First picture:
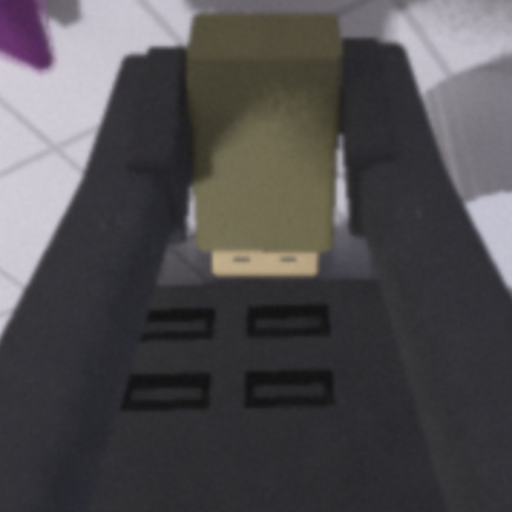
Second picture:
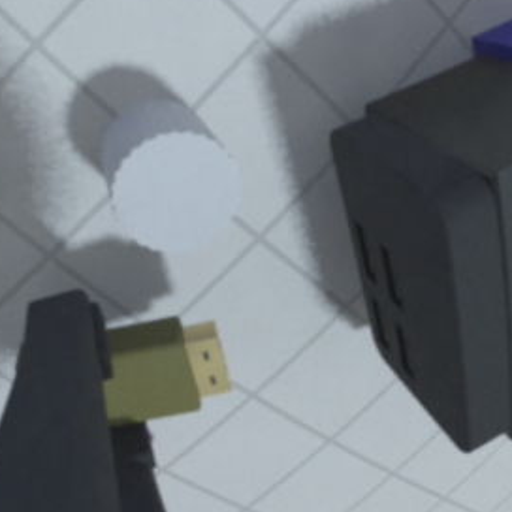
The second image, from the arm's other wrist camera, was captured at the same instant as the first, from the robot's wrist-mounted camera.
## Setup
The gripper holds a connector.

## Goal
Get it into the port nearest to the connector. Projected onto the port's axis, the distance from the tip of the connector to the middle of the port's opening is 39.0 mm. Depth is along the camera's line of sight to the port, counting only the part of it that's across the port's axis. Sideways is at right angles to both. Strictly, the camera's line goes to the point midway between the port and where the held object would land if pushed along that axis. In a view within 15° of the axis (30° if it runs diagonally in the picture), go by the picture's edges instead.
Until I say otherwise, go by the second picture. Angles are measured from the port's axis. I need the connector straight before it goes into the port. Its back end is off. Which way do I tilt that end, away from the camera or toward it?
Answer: Toward the camera.
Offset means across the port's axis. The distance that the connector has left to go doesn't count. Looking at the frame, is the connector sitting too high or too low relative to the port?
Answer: Too low
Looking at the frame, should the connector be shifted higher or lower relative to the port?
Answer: Higher
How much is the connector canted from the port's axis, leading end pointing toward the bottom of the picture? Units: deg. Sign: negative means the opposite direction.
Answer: 7.3
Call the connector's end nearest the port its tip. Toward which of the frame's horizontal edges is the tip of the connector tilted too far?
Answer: Toward the bottom edge
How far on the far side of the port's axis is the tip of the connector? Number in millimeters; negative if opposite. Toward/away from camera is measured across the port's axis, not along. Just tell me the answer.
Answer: 1.2
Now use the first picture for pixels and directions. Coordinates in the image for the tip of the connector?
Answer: (265, 258)
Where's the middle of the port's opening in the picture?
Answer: (288, 388)
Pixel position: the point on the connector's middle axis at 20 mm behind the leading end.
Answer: (265, 158)
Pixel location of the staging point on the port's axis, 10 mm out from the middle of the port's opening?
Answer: (286, 358)
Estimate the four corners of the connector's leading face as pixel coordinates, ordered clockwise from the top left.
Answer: (215, 243), (315, 243), (317, 275), (212, 275)
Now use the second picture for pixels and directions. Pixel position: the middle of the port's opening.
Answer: (391, 278)
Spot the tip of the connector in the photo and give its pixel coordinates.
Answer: (224, 355)
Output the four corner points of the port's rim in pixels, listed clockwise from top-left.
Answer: (379, 242), (393, 255), (404, 313), (390, 299)
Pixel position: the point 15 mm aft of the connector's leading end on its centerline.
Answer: (152, 370)
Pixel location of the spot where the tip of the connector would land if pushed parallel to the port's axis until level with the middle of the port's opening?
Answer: (393, 285)
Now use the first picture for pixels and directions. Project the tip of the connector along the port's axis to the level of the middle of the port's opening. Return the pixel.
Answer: (278, 388)
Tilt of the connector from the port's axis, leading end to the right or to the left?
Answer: Left
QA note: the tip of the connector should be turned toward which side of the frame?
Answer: Right
